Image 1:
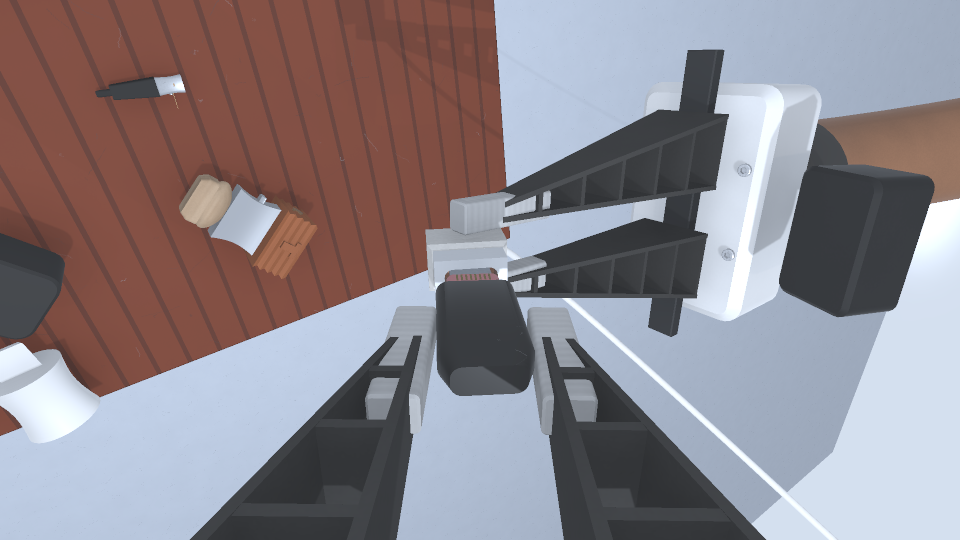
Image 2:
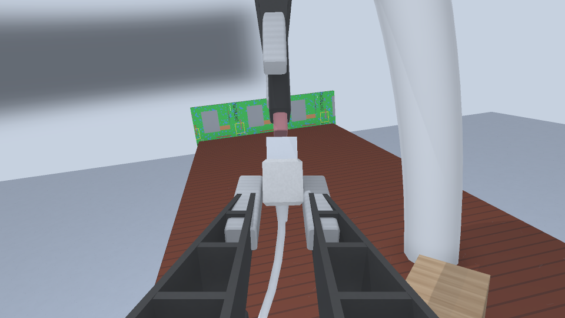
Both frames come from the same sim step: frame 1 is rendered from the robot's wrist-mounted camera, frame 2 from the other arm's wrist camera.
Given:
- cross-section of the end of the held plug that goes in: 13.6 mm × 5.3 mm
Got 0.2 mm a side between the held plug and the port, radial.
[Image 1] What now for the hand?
Swing the held plug's rear end 2° to the right, pivoting on its tip. Then slide it straight in.
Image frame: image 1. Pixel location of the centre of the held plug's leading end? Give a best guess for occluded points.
(472, 282)
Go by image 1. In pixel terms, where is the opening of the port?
(471, 278)
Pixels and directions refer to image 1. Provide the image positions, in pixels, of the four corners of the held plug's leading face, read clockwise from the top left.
(446, 274), (499, 272), (498, 291), (446, 292)
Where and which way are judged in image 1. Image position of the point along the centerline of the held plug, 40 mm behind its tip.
(488, 370)
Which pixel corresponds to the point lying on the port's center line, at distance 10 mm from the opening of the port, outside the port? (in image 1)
(475, 294)
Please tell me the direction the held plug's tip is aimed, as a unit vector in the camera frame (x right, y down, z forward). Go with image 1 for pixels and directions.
[-0.08, -0.39, 0.92]
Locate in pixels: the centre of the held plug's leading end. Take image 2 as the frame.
(280, 134)
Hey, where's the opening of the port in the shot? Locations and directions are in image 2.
(280, 141)
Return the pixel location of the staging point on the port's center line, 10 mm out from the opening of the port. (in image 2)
(280, 116)
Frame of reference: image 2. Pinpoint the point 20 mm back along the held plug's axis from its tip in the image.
(278, 85)
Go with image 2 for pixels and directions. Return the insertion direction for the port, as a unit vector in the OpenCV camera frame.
[0.02, 0.99, -0.14]
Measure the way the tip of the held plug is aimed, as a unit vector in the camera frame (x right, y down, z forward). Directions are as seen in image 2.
[0.04, 0.98, -0.17]
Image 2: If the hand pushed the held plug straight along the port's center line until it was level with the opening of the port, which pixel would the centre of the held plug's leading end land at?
(280, 141)
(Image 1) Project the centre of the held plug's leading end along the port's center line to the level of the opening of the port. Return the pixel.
(471, 278)
